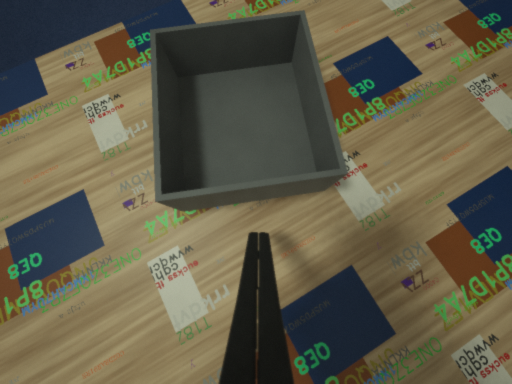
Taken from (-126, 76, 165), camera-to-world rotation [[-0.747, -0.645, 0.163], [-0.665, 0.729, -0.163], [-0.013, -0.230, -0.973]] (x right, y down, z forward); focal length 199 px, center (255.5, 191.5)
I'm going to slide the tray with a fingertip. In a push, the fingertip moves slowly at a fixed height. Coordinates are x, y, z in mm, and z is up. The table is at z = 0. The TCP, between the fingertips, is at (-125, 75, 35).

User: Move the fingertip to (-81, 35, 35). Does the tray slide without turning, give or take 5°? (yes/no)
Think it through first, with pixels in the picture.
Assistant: The push goes from (258, 235) to (248, 150).
In the picture, it goes mostly up.
The center of mass is at (242, 119). Projected to the push's height, it's at (240, 104).
The push's line passes through the center of mass.
Pushing up, through the center of mass, slides it with almost no turn.
Answer: yes

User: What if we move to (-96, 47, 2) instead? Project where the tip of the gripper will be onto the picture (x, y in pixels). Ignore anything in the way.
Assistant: (254, 187)

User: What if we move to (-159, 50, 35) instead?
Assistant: (325, 242)

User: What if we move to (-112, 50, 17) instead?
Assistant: (267, 199)

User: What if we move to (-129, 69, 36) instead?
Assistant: (269, 233)

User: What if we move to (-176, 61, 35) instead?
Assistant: (336, 276)
